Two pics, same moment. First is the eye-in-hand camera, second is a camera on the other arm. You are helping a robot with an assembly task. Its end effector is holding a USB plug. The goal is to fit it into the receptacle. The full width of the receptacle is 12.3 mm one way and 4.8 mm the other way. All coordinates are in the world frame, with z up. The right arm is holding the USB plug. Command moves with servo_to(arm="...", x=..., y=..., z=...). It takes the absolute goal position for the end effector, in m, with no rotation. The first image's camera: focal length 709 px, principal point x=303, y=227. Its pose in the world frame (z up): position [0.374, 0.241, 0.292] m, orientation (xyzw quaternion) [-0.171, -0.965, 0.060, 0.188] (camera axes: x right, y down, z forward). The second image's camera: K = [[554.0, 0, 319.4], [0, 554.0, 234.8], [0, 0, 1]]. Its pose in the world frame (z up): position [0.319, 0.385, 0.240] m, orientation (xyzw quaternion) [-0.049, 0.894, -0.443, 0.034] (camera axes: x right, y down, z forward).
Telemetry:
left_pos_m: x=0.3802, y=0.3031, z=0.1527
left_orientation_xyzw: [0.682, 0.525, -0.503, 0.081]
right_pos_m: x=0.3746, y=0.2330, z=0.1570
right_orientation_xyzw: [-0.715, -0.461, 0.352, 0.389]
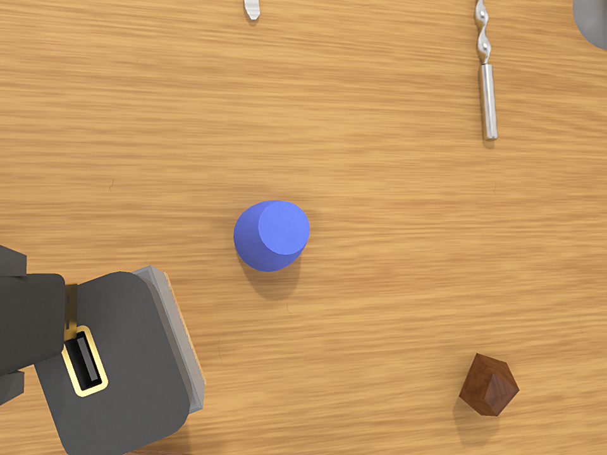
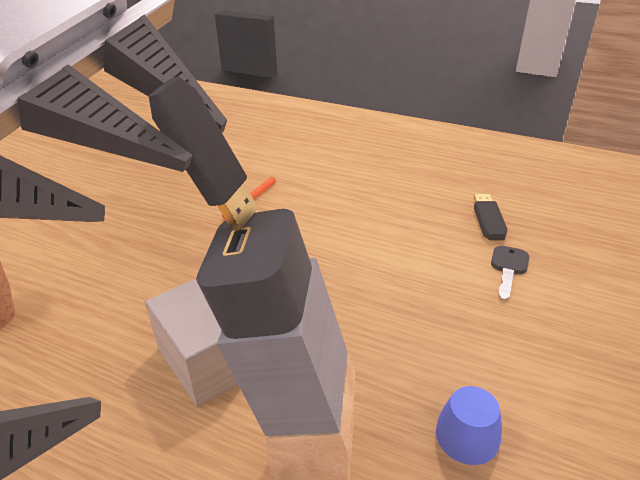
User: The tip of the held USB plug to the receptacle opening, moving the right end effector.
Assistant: servo_to(arm="right", x=0.3750, y=0.2445, z=0.1561)
